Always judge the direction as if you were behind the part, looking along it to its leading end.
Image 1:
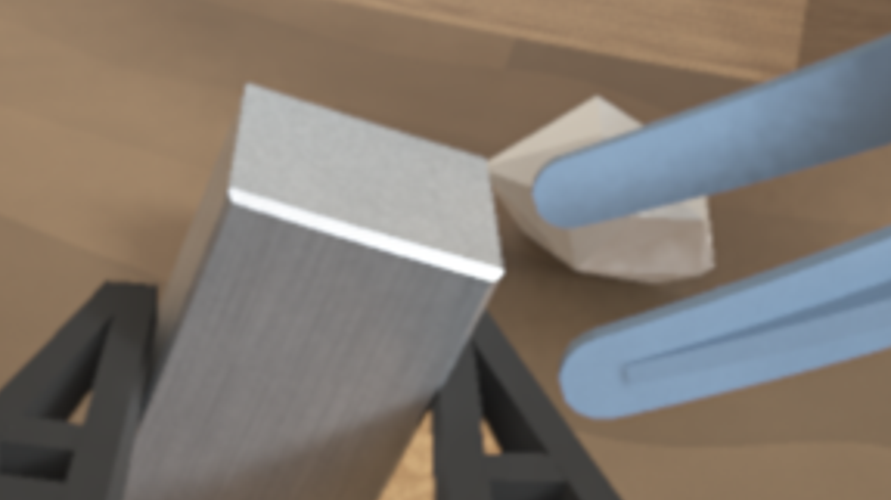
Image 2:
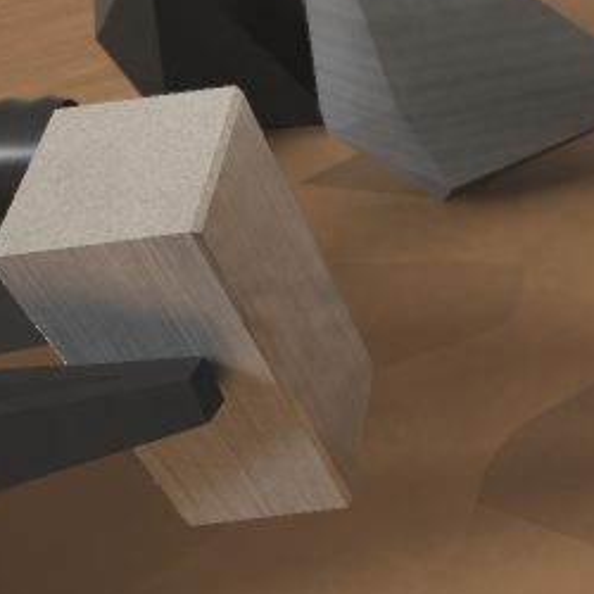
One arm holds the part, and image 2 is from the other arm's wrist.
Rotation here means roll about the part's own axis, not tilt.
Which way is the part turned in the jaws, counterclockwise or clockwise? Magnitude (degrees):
Clockwise, 16°
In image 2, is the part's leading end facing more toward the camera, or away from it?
Toward
